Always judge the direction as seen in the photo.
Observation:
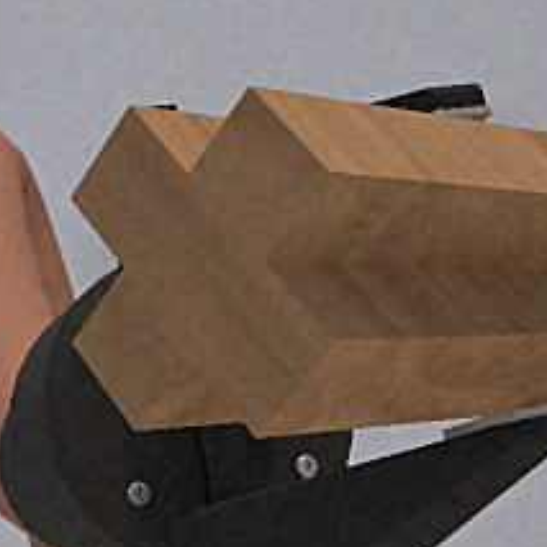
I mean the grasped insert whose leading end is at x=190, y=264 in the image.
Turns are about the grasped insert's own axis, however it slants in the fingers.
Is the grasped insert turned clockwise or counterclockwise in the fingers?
counterclockwise
